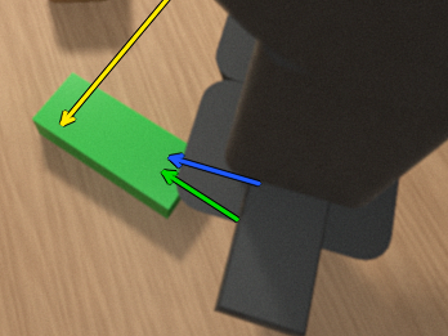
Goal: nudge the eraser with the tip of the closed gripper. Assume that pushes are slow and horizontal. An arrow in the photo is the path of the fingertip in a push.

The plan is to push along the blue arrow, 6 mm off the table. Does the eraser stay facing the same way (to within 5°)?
Yes.
